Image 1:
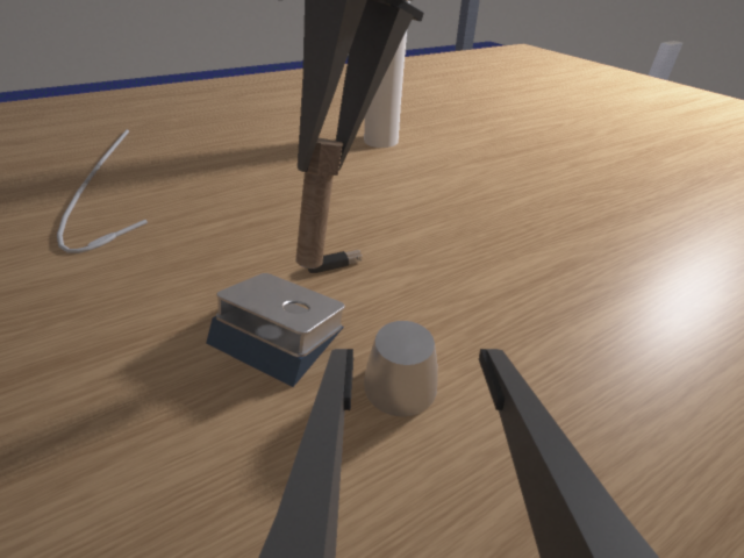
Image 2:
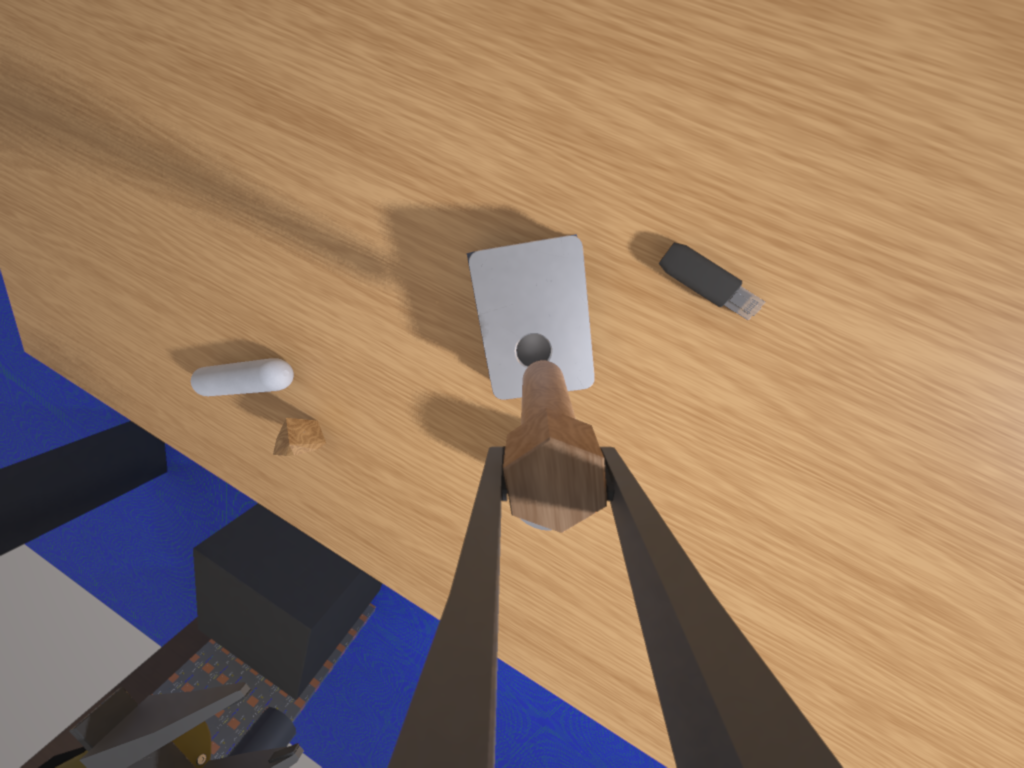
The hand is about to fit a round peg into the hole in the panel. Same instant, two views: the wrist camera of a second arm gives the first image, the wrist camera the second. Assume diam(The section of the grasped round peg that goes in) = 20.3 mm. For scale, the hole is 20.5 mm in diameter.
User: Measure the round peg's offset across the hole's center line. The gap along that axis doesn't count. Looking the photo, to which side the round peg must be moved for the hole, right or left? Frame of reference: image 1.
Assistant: Left
